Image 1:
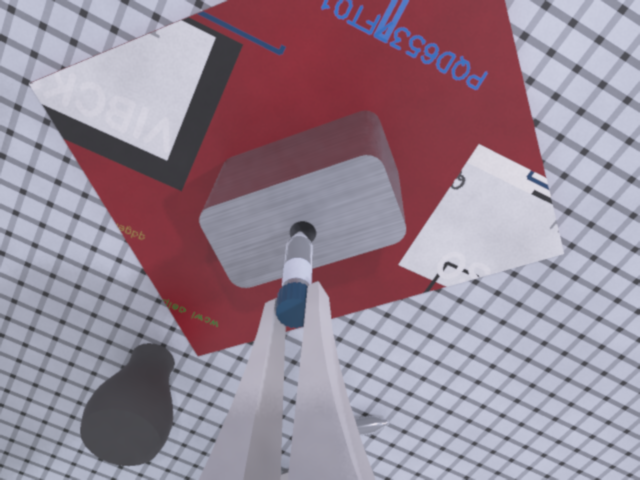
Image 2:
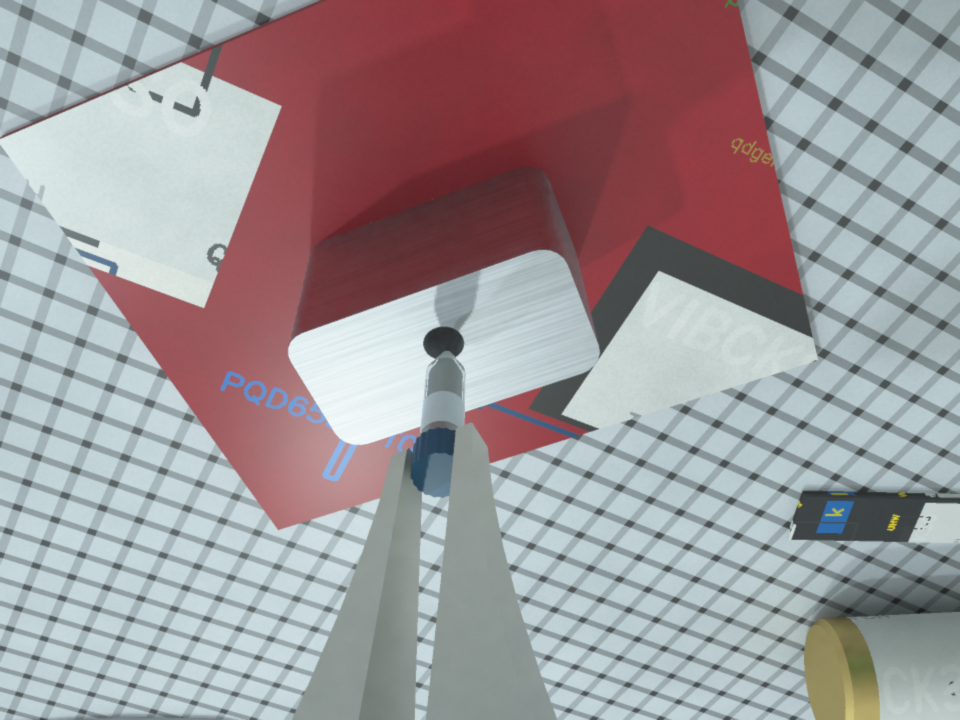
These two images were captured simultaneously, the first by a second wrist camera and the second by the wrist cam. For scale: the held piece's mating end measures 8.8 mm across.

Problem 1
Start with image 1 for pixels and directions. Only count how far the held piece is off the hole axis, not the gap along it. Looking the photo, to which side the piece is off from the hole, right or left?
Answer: Left
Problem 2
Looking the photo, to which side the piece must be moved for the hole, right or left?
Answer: Right
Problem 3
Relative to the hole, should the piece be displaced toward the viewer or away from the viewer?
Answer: Away from the viewer
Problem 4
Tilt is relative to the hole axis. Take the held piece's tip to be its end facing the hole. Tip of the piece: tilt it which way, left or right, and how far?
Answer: 2.6° to the right
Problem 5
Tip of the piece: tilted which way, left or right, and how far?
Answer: 2.6° to the left
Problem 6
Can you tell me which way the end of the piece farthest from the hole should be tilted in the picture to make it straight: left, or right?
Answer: Left
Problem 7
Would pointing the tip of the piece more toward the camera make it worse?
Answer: Yes
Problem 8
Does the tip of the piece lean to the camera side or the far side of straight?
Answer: It leans to the camera side, by 2.0°.
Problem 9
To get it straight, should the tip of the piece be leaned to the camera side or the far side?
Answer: Lean it 2.0° to the far side.
